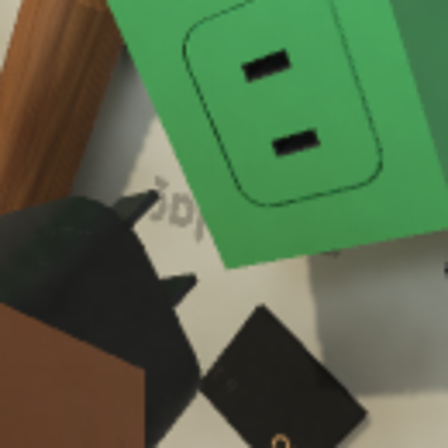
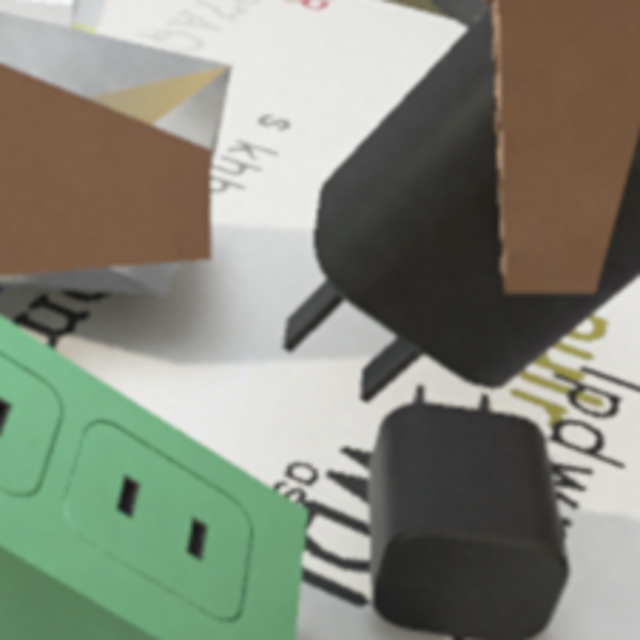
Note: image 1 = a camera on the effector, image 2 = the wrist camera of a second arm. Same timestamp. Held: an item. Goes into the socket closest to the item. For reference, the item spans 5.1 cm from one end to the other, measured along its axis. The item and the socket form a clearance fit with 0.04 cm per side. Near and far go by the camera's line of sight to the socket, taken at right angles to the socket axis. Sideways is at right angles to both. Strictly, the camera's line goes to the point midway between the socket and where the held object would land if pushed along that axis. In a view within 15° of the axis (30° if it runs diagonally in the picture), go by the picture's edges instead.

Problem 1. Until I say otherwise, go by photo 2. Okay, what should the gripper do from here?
It's lined up and straight, so guide it straight in.
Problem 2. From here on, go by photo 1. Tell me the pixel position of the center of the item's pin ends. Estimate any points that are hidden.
(160, 238)
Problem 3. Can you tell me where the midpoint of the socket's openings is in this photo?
(281, 105)
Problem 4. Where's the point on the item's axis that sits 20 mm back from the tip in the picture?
(80, 324)
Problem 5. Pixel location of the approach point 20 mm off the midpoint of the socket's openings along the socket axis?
(221, 170)
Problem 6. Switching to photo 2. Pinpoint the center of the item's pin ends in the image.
(325, 362)
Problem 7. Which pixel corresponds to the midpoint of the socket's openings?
(163, 517)
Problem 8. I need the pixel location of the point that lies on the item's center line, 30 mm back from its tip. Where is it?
(483, 215)
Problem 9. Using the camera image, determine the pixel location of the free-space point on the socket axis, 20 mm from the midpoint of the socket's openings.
(242, 442)
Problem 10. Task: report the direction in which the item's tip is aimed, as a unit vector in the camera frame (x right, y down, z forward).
[-0.52, 0.60, 0.62]
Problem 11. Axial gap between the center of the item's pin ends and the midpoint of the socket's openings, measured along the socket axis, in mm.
38.5 mm
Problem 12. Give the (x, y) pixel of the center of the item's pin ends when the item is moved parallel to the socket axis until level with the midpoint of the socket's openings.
(163, 517)
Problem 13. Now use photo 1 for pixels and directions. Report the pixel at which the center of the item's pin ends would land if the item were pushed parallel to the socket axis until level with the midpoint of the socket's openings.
(281, 105)
